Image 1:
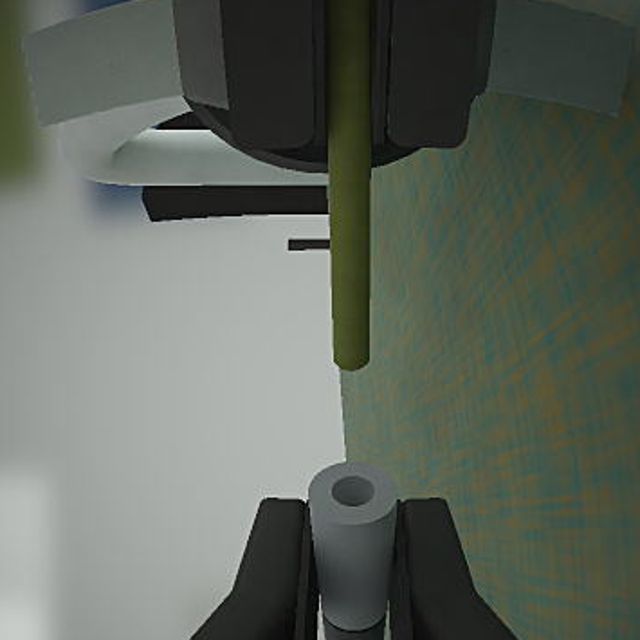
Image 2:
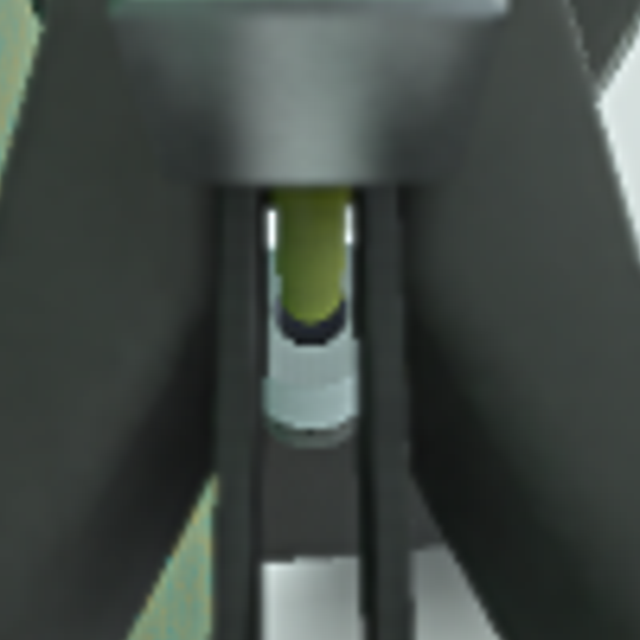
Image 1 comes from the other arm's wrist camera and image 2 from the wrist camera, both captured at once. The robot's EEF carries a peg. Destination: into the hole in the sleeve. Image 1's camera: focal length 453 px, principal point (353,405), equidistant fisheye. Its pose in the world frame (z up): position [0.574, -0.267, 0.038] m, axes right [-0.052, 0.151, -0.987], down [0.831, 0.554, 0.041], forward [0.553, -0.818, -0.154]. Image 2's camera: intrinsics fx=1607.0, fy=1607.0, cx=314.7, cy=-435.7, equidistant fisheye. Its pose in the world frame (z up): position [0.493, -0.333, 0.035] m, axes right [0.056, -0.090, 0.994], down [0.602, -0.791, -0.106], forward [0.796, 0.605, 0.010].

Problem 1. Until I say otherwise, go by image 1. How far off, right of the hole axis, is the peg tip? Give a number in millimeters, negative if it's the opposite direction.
-0.1
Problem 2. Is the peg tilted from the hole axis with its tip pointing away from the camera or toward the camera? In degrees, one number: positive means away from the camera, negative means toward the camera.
0
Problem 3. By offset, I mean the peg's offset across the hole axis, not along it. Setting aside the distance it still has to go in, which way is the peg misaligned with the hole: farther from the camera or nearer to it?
Farther
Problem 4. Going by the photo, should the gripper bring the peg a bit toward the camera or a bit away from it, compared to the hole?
A bit toward the camera, 2.3 mm.
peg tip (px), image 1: (351,365)
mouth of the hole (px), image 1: (353,490)
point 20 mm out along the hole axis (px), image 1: (352,358)
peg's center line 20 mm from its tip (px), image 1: (349,188)
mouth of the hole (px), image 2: (311,310)
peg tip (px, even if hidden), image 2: (310,293)
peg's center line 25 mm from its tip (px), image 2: (309,198)
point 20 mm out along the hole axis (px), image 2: (311,253)
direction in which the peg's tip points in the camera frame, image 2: [0.00, 0.61, 0.79]
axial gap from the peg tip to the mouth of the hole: 17.9 mm
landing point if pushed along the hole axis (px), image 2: (310,339)
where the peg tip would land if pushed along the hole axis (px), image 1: (352,479)
